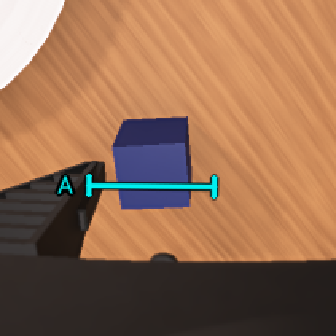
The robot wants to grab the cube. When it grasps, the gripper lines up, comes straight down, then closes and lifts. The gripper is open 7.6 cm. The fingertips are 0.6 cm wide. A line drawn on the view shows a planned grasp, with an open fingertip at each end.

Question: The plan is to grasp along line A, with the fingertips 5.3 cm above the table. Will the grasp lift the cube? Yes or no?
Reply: No
